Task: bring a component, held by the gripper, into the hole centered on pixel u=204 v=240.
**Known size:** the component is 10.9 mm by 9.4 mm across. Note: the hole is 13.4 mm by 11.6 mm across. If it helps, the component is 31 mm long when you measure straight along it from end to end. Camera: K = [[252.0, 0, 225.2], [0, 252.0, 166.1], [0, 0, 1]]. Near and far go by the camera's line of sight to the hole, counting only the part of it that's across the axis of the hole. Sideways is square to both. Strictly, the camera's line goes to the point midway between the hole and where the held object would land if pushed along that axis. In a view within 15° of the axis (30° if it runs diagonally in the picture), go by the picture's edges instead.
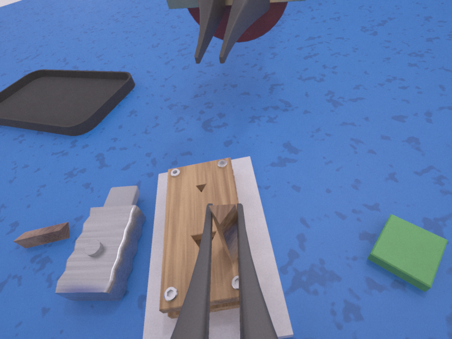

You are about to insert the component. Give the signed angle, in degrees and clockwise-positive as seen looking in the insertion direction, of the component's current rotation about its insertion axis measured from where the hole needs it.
+9°

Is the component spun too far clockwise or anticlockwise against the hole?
clockwise

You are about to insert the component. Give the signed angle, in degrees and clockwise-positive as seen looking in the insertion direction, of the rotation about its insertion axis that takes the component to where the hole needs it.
-9°

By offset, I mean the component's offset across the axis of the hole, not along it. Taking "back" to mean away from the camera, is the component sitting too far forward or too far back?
too far forward

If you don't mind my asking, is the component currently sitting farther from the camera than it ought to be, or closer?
closer

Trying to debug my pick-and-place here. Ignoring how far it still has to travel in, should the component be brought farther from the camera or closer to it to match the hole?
Farther

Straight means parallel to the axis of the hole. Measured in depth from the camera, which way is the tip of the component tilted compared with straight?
Toward the camera

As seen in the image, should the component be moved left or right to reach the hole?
Left

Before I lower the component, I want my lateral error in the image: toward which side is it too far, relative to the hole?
The right.

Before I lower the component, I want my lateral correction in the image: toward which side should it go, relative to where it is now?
The left.
